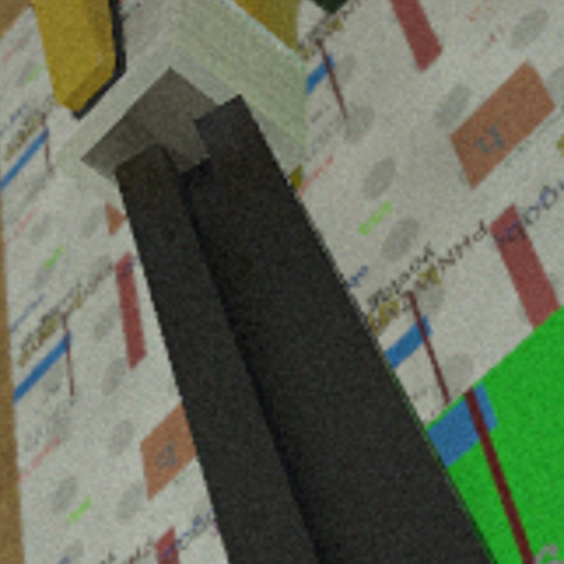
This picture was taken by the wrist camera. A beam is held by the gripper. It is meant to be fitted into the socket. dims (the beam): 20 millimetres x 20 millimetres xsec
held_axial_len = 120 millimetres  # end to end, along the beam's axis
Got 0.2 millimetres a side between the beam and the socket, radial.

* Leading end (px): (212, 190)
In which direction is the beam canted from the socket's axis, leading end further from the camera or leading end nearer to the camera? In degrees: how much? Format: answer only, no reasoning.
14° further
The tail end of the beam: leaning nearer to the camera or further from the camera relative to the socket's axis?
Nearer
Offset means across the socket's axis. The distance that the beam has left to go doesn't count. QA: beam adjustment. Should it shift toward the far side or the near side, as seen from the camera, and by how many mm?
Far side, 1.6 mm
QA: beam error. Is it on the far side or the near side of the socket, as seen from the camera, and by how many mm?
Near side, 1.6 mm
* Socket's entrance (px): (180, 156)
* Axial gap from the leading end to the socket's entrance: 9.9 mm
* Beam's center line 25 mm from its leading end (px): (243, 262)
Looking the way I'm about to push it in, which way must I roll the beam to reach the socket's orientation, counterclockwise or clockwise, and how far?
Counterclockwise, 21°.
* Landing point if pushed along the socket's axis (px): (215, 150)
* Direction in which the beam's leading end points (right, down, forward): [-0.23, -0.50, 0.83]
